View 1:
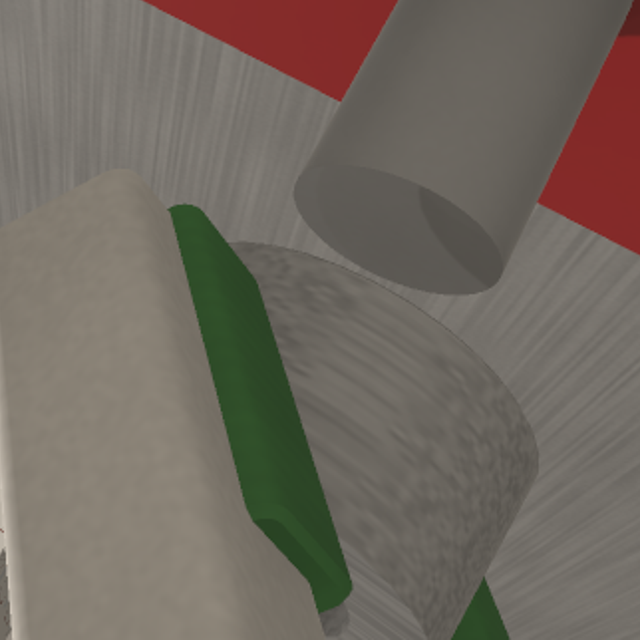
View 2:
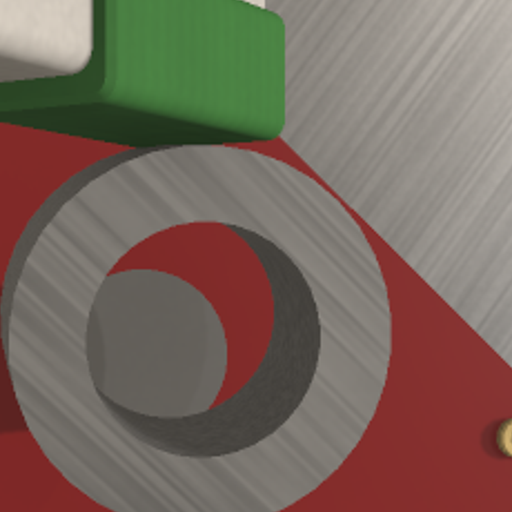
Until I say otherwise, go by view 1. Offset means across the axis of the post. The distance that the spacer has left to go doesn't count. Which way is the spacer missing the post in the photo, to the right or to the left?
It's missing it to the right.

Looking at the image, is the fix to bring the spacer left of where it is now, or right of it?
The fix is to bring it left.

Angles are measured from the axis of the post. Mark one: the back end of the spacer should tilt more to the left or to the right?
right

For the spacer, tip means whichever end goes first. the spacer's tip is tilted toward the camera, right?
no

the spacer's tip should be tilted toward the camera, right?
yes

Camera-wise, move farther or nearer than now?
Nearer

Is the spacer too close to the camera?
No.

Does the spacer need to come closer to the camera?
Yes.
